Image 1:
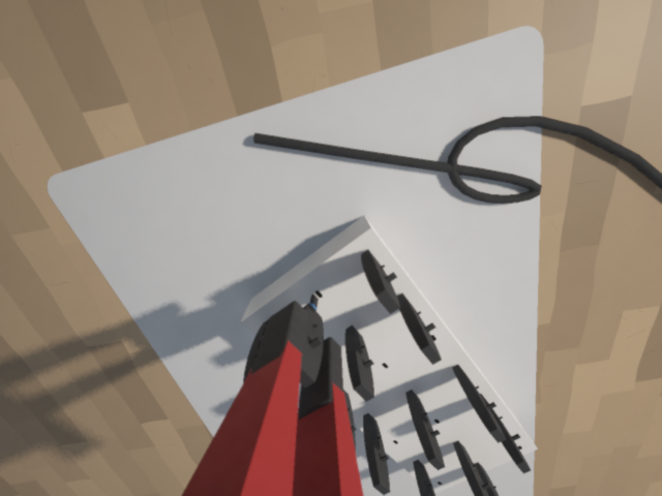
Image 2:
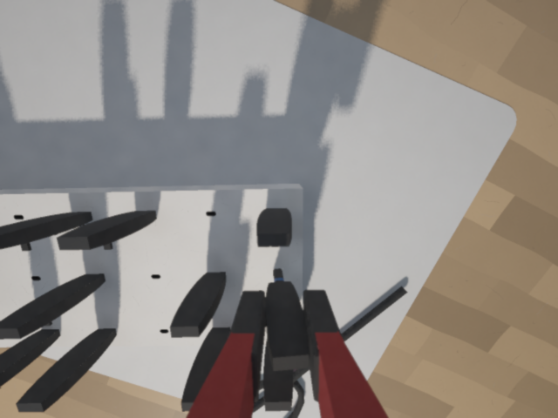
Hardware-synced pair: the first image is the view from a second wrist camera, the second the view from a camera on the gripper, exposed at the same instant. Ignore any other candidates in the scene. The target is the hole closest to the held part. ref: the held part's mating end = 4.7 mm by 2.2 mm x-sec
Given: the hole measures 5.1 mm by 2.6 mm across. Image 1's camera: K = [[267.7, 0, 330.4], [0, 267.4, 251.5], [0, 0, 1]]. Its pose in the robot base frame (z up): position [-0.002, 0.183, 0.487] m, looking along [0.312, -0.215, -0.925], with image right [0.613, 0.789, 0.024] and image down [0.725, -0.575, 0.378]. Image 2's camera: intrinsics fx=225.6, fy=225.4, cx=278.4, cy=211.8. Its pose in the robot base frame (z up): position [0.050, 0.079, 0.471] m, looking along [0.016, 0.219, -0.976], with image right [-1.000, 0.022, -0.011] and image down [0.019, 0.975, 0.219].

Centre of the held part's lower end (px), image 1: (314,297)
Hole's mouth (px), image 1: (318,294)
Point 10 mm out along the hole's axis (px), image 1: (318,305)
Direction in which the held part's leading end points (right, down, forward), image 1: [0.03, -0.32, 0.95]
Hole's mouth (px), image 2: (277,274)
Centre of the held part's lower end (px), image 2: (277,270)
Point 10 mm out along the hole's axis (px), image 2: (277,285)
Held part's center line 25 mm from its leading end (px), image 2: (281,299)
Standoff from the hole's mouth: 0 mm
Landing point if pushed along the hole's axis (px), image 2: (277,270)
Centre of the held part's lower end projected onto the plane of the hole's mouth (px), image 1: (314,297)
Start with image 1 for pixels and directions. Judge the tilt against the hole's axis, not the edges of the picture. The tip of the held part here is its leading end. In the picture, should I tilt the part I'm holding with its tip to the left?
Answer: Yes
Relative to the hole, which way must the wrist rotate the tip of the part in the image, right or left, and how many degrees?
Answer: Left, 3 degrees
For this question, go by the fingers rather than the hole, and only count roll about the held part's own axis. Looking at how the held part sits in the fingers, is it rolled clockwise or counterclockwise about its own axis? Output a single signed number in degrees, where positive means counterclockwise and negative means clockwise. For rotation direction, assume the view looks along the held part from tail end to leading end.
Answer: 0
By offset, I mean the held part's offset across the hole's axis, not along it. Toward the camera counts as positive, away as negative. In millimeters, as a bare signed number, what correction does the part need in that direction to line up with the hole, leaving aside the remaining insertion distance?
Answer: 2
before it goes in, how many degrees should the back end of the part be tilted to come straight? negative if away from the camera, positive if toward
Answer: -4°
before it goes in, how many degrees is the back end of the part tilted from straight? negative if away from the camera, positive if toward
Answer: +4°
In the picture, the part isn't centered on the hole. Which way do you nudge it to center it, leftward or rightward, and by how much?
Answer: Rightward, 2 mm
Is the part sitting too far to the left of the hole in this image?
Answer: Yes
